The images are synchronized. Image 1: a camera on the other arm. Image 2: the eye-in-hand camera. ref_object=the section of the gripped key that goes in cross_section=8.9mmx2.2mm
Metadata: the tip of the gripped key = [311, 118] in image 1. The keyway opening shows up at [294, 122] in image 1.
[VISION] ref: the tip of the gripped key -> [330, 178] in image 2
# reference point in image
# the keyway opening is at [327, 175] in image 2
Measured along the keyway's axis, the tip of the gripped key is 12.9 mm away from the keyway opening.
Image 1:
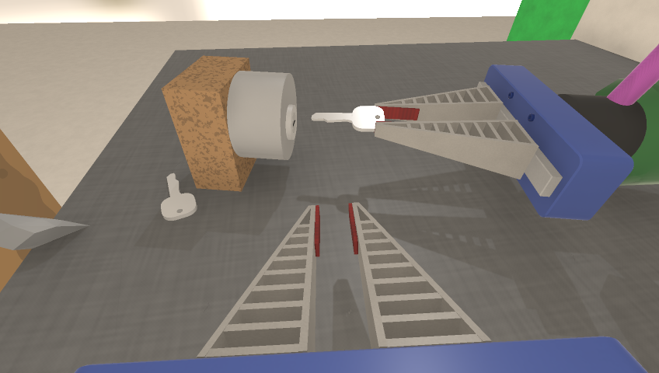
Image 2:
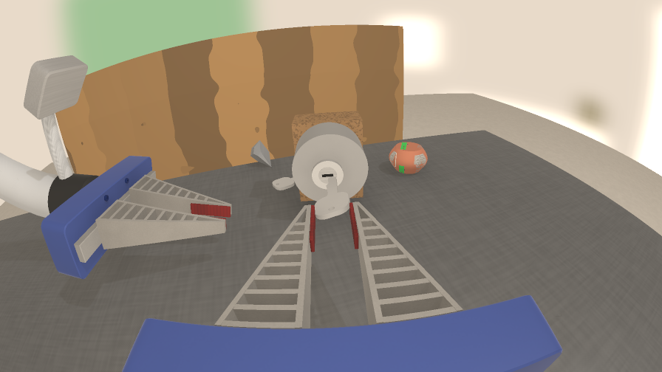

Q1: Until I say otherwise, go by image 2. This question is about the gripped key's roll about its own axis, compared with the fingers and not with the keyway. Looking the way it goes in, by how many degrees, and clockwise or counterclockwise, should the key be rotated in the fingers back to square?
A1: It should be rotated 16.9° clockwise back to square.
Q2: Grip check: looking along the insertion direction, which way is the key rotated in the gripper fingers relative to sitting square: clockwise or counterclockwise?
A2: Counterclockwise
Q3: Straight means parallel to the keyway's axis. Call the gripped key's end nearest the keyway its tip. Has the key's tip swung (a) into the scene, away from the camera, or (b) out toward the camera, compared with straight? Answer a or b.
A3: a
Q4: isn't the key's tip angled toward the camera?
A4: no
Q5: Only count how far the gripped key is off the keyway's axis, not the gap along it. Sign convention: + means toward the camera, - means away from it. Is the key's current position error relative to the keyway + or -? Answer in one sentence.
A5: The error is +.
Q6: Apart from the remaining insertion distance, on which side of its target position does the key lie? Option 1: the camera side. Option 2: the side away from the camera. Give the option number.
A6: 1
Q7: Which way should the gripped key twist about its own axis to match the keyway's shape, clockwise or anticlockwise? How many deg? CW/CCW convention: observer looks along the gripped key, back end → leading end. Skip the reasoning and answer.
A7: clockwise, 16.9°
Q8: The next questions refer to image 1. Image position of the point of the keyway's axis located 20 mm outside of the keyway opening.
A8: [320, 124]
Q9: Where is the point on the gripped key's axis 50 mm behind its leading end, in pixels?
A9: [380, 118]
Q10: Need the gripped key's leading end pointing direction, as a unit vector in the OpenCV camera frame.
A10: [-1.00, -0.03, 0.09]
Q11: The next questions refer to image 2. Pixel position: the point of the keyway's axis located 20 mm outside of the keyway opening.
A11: [328, 187]
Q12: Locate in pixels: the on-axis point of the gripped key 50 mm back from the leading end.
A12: [332, 212]
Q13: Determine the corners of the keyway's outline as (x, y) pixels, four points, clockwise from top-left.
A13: [321, 174], [333, 173], [333, 176], [322, 177]
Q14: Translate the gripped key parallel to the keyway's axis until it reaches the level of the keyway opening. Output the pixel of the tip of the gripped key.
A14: [330, 171]
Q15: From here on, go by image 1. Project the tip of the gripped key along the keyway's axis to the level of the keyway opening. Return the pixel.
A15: [294, 117]
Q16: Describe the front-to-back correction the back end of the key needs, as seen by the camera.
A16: Leaning away from the camera
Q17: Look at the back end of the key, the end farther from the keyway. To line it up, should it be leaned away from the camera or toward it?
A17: Away
